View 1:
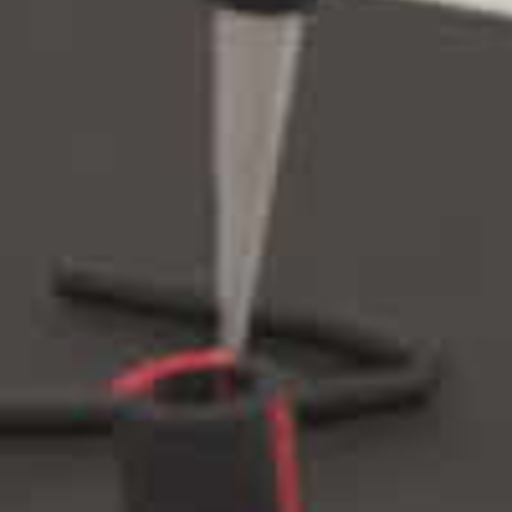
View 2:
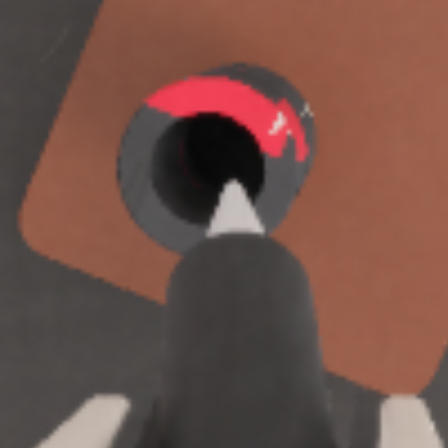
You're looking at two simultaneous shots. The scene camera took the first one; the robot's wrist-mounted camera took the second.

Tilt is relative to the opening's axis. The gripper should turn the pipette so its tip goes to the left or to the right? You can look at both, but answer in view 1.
So the tip goes to the right.
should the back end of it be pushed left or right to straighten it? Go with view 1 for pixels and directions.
left
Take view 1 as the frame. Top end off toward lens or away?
toward
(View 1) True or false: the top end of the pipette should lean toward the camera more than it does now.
False
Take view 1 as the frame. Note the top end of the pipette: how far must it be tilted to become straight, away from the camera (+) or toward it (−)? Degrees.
3°
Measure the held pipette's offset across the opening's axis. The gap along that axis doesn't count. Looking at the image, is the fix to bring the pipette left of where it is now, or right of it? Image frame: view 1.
The fix is to bring it left.
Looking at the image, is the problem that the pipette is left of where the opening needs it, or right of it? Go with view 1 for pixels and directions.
It's right of it.
